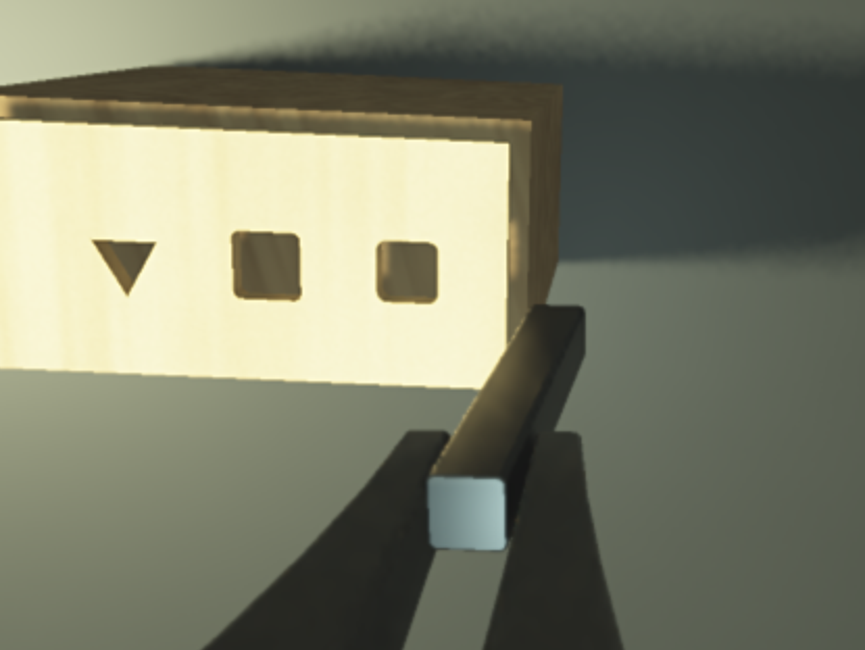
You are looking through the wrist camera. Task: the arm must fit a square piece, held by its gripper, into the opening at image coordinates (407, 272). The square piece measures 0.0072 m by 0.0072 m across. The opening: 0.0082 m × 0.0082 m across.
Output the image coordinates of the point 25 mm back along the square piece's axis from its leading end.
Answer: [529, 388]

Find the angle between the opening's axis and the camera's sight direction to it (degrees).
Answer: 13

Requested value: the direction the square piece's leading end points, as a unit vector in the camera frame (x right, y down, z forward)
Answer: [0.08, -0.36, 0.93]

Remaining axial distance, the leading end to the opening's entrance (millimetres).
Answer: Unclear from nearly end-on: probably 3 to 24 mm. A look from the side would settle it.

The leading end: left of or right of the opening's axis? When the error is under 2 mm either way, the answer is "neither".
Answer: Right

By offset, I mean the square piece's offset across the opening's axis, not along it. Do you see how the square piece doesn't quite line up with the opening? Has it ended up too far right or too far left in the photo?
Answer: It's ended up too far right.

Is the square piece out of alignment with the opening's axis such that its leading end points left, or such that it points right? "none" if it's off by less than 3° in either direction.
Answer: Right

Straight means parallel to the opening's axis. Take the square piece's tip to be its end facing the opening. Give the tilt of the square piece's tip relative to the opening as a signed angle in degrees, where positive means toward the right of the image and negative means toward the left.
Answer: +4°

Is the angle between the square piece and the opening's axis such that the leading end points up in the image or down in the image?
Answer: Up

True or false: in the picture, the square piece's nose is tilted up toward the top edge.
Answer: True

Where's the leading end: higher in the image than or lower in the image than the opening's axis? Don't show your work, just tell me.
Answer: Lower

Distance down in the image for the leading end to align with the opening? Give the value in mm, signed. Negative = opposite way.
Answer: -6
